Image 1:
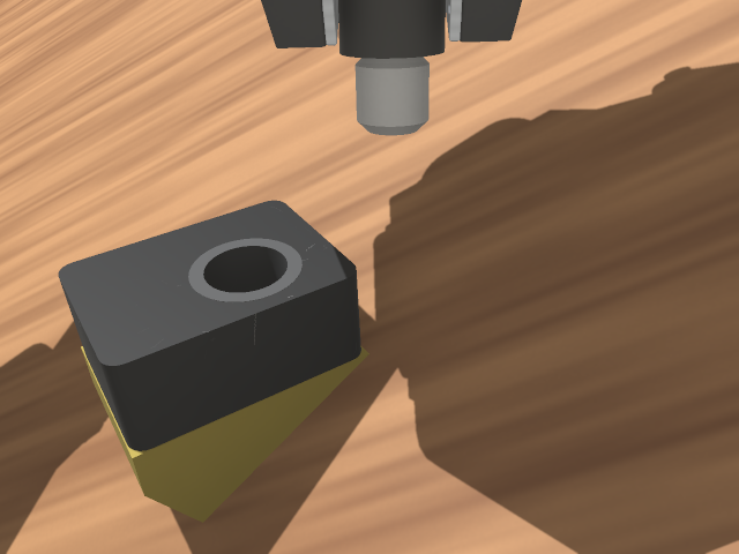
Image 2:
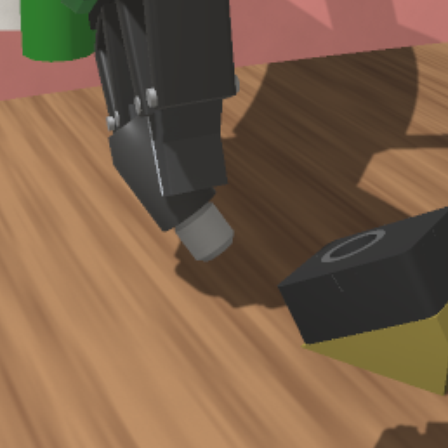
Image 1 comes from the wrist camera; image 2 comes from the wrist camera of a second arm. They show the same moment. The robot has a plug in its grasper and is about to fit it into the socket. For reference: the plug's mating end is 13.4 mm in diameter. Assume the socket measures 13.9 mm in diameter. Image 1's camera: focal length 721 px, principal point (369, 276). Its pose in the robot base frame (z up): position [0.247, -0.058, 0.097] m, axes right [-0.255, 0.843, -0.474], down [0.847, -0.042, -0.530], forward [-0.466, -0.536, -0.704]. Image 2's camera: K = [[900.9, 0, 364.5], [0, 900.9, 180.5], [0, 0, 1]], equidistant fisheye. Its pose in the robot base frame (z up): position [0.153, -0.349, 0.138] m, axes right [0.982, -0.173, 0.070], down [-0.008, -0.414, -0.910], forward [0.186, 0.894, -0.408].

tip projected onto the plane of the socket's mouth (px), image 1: (394, 186)
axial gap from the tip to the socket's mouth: 11.9 mm
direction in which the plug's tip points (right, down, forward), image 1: [0.02, 0.92, 0.40]
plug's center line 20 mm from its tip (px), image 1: (391, 16)
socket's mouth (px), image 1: (245, 268)
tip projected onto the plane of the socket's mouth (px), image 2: (237, 288)
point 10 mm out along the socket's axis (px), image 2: (337, 212)

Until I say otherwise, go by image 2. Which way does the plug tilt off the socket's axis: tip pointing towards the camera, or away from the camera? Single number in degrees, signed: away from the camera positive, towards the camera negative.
3

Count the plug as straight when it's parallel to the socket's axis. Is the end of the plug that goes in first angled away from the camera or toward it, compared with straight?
away
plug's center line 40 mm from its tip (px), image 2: (133, 136)
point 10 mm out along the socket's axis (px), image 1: (237, 216)

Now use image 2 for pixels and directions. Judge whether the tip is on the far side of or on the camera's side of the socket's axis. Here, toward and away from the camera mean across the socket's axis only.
far side

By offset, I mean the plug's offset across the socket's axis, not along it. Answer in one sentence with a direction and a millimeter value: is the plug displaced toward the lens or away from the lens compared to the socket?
It is displaced 15.4 mm away from the lens.
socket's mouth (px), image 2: (353, 246)
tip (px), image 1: (392, 129)
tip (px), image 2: (219, 250)

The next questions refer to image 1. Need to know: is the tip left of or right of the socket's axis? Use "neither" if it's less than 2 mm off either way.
right

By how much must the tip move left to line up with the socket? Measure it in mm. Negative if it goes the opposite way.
27.8
